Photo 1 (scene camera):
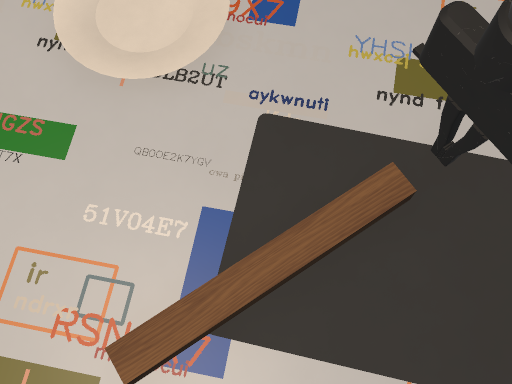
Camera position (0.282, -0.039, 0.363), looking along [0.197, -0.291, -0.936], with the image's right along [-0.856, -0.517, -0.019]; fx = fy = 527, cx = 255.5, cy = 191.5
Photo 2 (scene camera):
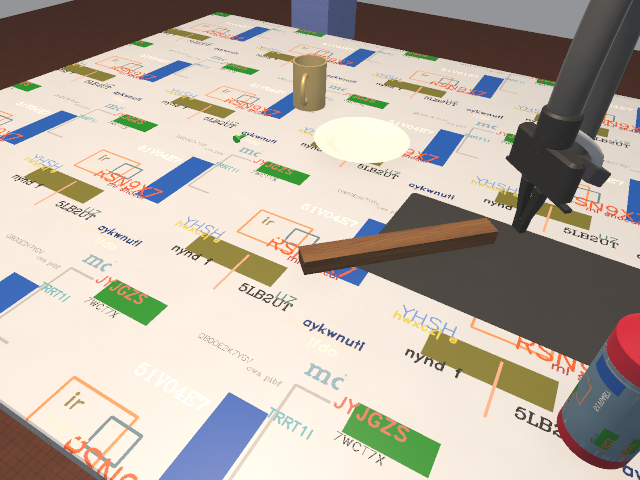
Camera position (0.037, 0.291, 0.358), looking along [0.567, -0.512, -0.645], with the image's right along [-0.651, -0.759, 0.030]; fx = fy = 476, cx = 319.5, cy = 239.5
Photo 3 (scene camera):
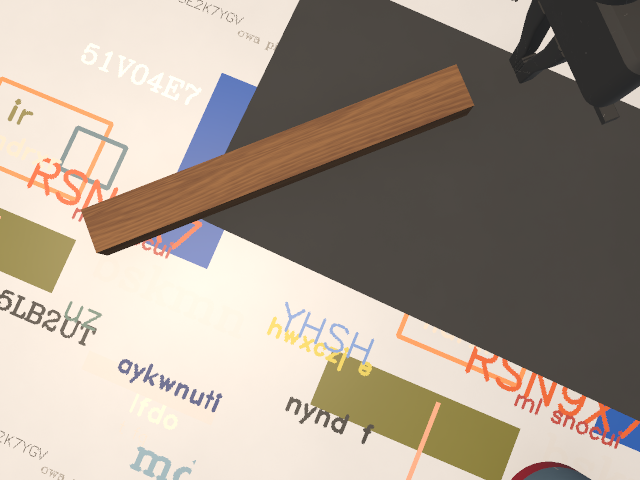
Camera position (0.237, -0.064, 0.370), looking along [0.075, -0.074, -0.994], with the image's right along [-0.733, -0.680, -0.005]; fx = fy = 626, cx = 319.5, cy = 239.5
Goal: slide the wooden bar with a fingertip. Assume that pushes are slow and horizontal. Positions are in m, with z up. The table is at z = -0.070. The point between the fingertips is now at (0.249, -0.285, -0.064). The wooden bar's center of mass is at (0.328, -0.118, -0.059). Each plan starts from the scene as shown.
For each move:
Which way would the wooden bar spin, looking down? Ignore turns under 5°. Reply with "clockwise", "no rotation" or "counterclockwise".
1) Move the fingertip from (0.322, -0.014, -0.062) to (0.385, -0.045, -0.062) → clockwise
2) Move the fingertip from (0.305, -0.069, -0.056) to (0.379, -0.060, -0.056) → clockwise
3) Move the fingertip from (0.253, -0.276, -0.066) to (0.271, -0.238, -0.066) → no rotation
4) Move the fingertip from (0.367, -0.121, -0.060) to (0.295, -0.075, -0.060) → counterclockwise
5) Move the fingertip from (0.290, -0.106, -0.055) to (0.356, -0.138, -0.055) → counterclockwise
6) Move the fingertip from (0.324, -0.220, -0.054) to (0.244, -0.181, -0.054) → clockwise
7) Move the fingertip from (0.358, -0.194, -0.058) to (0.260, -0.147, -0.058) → clockwise
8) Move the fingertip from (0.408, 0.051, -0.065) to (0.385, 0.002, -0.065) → no rotation
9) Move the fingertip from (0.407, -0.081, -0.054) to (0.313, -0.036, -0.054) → counterclockwise
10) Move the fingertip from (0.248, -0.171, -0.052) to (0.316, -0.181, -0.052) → counterclockwise
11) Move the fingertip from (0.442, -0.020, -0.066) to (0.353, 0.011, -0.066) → counterclockwise
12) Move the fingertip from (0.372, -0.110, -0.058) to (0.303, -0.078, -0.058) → counterclockwise
